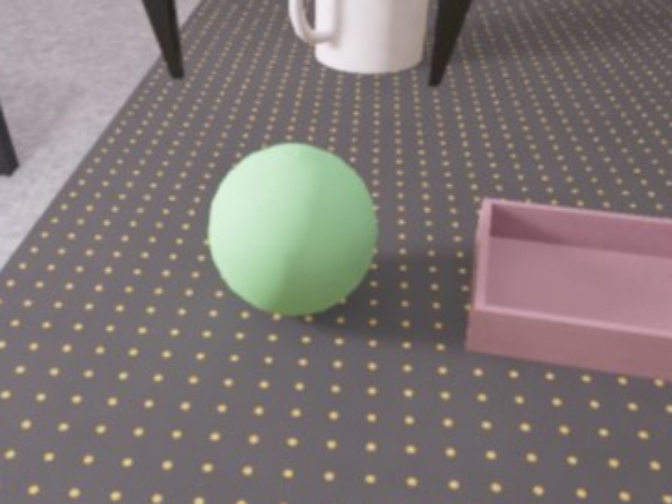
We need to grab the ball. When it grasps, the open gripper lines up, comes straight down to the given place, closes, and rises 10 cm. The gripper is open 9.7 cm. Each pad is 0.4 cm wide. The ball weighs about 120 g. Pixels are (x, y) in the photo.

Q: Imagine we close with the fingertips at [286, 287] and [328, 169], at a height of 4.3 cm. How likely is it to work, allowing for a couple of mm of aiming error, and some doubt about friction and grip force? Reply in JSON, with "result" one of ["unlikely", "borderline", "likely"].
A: {"result": "likely"}
